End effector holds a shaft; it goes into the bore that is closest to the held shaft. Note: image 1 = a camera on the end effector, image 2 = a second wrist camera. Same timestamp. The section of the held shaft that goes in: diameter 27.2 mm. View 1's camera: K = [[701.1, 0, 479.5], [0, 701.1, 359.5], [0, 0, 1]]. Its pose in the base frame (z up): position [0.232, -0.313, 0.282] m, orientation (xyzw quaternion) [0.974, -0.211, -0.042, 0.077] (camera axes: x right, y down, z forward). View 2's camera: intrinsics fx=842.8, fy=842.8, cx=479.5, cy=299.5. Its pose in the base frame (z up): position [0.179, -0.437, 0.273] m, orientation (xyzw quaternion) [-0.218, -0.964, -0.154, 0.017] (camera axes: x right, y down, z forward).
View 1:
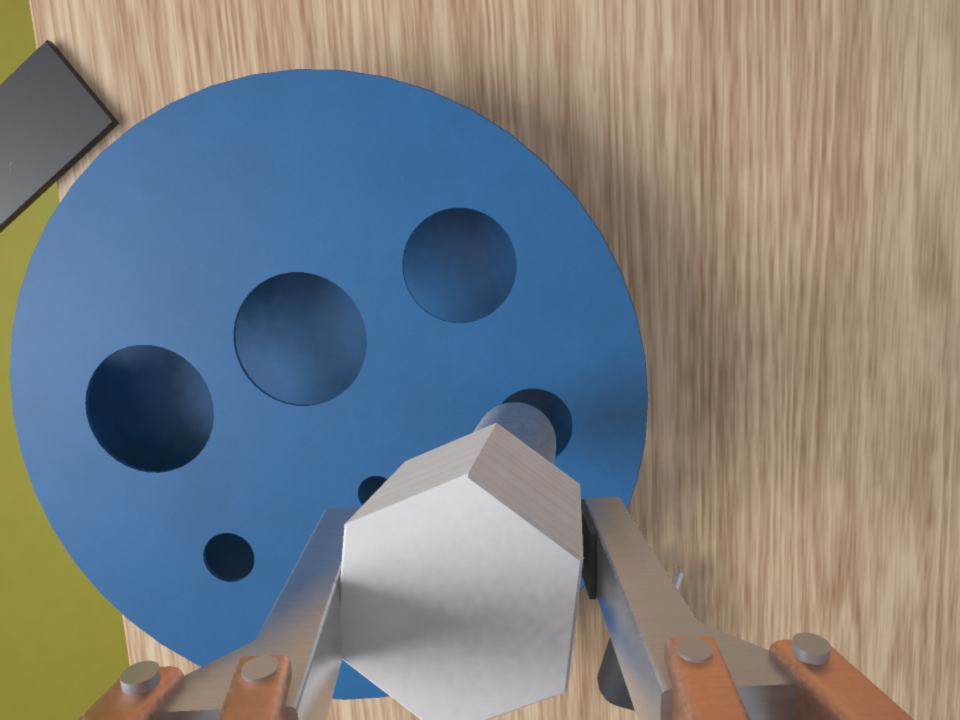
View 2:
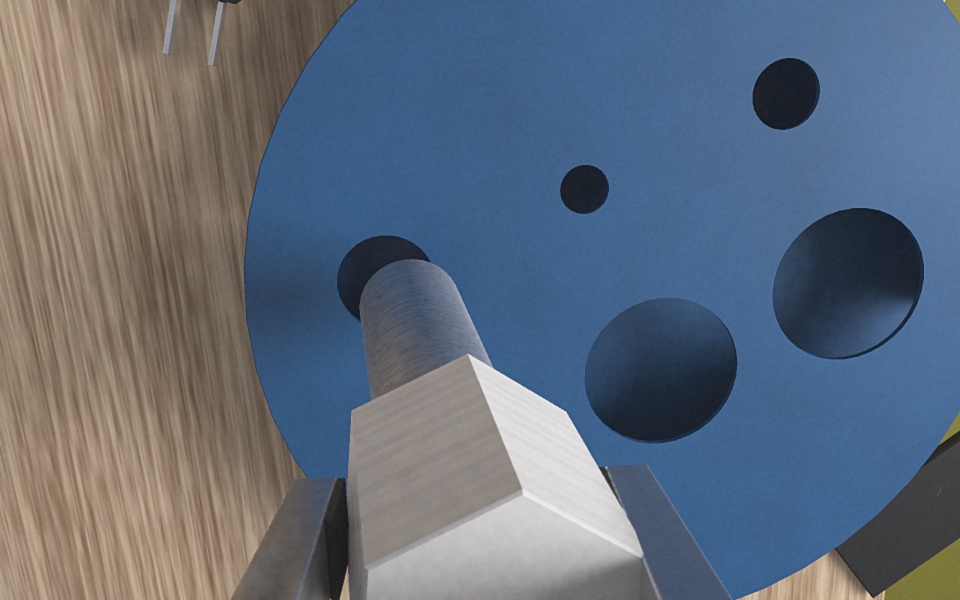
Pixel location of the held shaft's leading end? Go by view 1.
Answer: (515, 442)
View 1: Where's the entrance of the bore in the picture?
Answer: (533, 427)
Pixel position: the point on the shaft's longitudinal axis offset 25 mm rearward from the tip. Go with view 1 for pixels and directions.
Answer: (508, 460)
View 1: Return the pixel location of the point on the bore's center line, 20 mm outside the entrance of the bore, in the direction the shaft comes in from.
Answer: (534, 442)
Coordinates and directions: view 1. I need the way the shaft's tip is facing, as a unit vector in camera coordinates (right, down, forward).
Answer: [0.13, -0.10, 0.99]
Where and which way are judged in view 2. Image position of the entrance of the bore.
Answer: (386, 283)
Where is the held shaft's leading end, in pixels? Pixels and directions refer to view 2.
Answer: (410, 307)
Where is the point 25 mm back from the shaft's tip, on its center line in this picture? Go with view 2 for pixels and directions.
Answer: (420, 343)
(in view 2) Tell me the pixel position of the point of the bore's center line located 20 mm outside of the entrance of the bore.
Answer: (386, 303)
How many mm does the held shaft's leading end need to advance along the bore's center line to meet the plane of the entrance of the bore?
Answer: 22.2 mm
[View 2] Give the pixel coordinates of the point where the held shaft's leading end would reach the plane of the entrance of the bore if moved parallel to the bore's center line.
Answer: (408, 284)
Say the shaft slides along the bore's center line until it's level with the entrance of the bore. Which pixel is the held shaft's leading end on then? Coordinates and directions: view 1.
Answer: (515, 425)
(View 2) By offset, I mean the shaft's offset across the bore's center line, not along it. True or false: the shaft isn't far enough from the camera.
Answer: False
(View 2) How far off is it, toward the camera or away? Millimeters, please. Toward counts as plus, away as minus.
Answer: -0.6 mm
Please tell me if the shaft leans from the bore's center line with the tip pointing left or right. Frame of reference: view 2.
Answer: left
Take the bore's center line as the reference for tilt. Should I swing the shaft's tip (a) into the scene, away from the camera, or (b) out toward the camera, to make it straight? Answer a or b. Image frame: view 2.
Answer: a
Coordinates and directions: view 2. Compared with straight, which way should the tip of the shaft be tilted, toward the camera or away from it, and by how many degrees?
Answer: Away from the camera, 4°
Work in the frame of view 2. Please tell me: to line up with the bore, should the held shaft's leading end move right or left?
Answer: left
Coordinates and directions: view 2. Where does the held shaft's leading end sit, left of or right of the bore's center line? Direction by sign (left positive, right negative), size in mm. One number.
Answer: -6.5
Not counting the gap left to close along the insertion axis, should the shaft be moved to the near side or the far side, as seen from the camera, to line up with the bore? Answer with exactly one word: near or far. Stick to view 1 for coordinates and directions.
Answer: far
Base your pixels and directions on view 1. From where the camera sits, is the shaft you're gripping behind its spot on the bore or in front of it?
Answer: In front
